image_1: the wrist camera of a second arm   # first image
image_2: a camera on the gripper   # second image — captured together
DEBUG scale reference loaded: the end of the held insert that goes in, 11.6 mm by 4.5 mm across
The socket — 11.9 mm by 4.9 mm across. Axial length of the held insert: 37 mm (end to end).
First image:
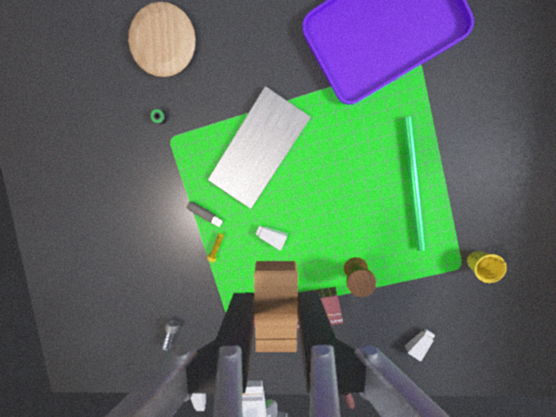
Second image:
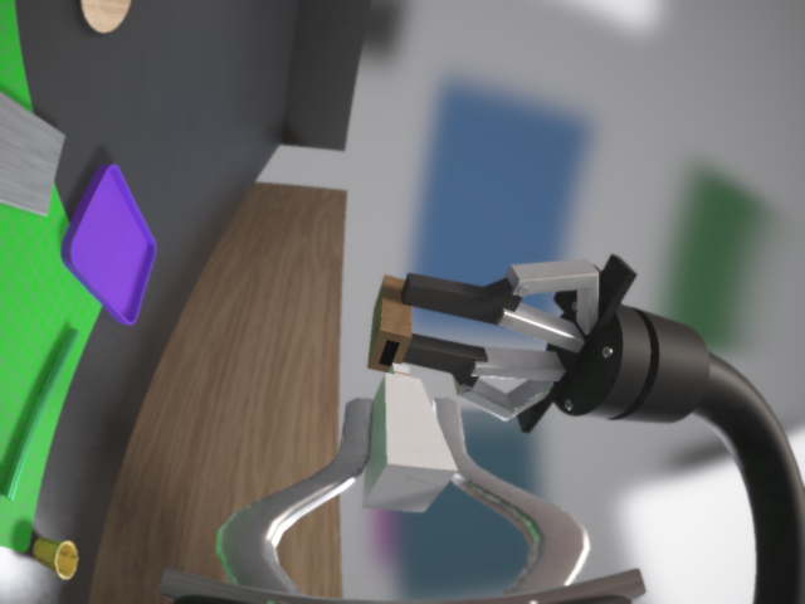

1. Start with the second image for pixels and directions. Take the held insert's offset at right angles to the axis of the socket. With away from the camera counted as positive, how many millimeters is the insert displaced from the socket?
-13.0 mm
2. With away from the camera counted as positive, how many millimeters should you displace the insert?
13.0 mm
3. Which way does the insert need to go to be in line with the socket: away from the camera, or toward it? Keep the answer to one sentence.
It needs to go away from the camera.
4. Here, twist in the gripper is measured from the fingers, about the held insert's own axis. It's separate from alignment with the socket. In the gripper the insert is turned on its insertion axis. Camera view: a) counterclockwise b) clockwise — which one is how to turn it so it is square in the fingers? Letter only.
a
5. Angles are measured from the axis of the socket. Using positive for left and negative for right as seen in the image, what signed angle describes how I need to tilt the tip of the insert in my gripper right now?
-5°
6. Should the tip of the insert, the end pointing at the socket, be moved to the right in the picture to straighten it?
Yes
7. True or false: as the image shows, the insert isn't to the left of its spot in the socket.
True
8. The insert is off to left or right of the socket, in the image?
Right
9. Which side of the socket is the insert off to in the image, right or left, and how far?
Right, 1.8 mm
